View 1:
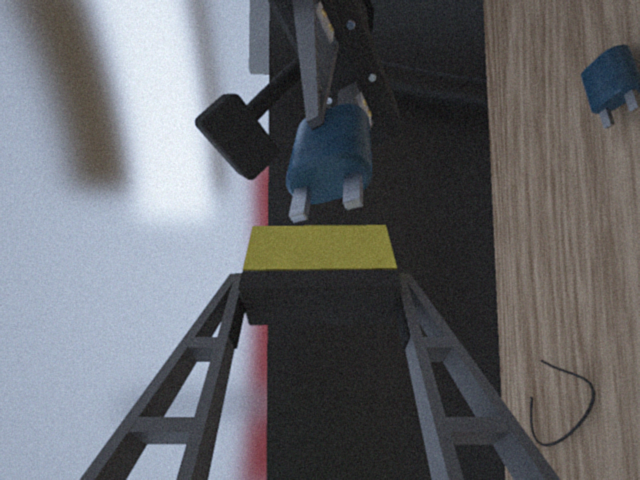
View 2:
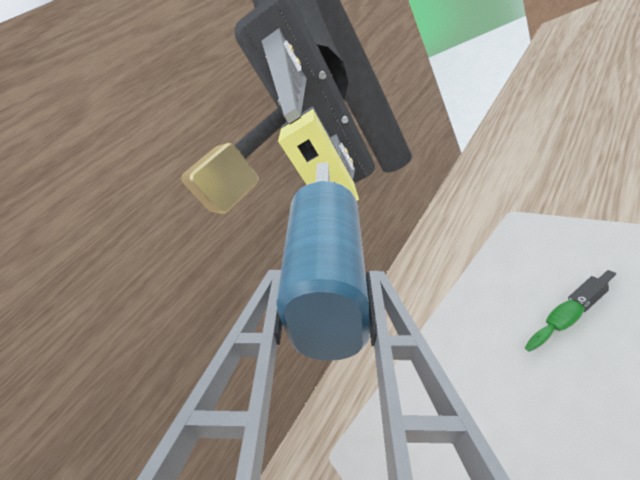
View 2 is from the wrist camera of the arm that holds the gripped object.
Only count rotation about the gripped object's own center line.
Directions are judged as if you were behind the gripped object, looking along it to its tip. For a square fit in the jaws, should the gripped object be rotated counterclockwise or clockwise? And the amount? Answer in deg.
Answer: Clockwise, 7°

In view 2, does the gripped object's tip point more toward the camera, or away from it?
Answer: Away

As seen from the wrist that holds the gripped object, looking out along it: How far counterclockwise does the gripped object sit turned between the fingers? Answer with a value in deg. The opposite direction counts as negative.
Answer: 7

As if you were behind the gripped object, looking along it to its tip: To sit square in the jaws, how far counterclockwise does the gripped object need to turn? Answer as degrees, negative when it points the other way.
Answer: -7
